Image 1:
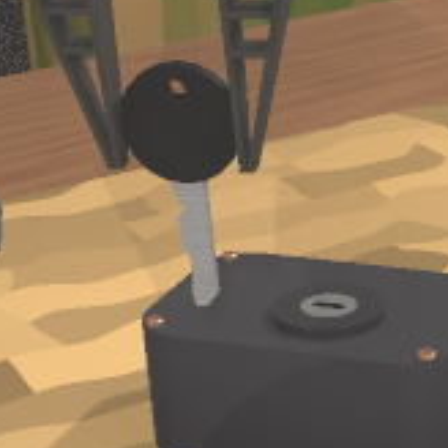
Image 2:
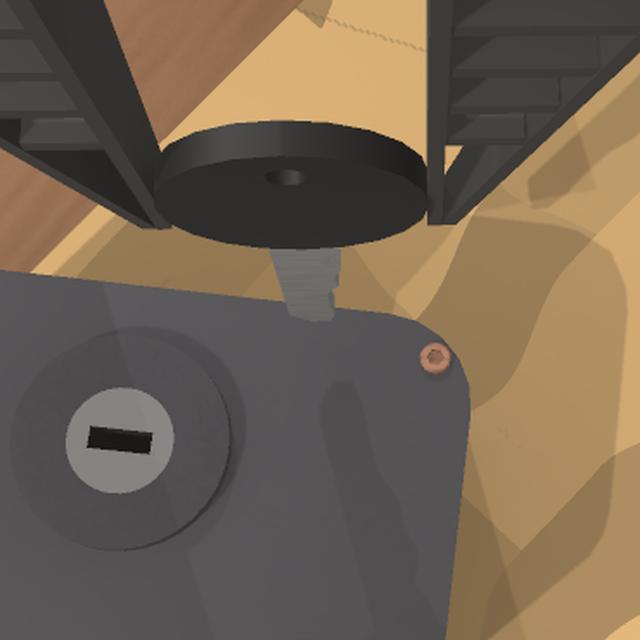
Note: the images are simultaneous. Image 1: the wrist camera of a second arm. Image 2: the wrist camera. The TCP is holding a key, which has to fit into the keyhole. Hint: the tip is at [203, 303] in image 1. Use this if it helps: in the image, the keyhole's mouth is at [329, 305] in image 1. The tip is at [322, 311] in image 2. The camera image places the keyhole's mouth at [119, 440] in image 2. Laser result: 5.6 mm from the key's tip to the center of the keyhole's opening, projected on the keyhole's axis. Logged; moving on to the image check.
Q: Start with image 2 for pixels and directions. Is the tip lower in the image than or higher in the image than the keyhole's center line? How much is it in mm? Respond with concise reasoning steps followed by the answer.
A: Tip at [322, 311], keyhole at [119, 440]
Gap along the axis ≈ 5.6 mm
Pushed straight in, it lands at [325, 321]
Its miss has a component of 120.6 px up in the image
Scale that way ≈ 7.56 px/mm
Offset = 120.6 / 7.56 = 16.0 mm
So: 16.0 mm higher

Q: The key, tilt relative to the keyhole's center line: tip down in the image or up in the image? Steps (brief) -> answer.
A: Tip at [322, 311]
50 mm back along its center line: [287, 168]
If it were straight, that would be at [281, 188]
The difference has a component of 20.4 px up in the image
At about 9.97 px/mm, that's 20.4 / 9.97 = 2.0 mm
Its rear end leans asin(2.0 / 50) = 2° that way, so its tip points down in the image
So: down

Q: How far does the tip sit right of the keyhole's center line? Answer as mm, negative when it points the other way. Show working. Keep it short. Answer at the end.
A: Tip at [322, 311], keyhole at [119, 440]
Gap along the axis ≈ 5.6 mm
Pushed straight in, it lands at [325, 321]
Its miss has a component of 200.1 px right
Scale that way ≈ 7.76 px/mm
Offset = 200.1 / 7.76 = 25.8 mm
So: 25.8

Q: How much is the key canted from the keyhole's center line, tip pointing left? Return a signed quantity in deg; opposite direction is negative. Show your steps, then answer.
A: Tip at [322, 311]
50 mm back along its center line: [287, 168]
If it were straight, that would be at [281, 188]
The difference has a component of 5.3 px right
At about 10.52 px/mm, that's 5.3 / 10.52 = 0.5 mm
Its rear end leans asin(0.5 / 50) = 1° that way, so its tip points left
So: 1

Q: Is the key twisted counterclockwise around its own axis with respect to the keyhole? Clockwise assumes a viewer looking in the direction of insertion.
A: yes

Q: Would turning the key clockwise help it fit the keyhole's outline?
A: Yes.
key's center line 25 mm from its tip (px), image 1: [191, 204]
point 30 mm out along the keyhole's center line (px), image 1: [323, 188]
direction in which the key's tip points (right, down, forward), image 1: [0.02, 0.88, 0.47]
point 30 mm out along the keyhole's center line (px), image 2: [62, 398]
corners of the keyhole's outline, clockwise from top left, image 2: [90, 425], [153, 432], [149, 454], [86, 447]
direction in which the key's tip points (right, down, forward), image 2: [-0.06, 0.26, 0.96]
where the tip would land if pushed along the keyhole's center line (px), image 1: [205, 325]
